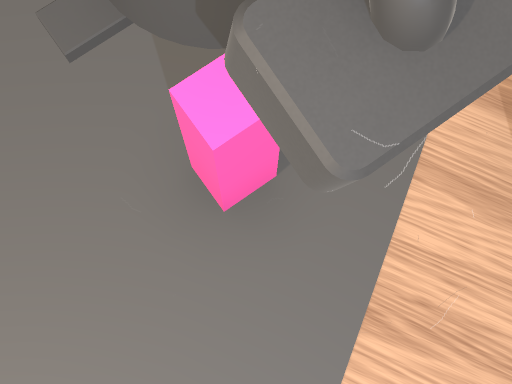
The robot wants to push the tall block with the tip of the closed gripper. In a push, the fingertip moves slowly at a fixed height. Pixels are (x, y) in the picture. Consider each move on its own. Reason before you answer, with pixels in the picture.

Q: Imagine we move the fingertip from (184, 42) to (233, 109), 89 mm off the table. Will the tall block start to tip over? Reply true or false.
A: Center of mass: (230, 139)
The push is 89 mm up, and the edge of the base is 15 mm past the center of mass.
Tipping takes table friction over about 0.2, and most tables have more.
Answer: true

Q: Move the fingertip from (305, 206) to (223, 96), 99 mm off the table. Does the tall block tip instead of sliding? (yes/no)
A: Center of mass: (230, 139)
The push is 99 mm up, and the edge of the base is 15 mm past the center of mass.
Tipping takes table friction over about 0.2, and most tables have more.
Answer: yes
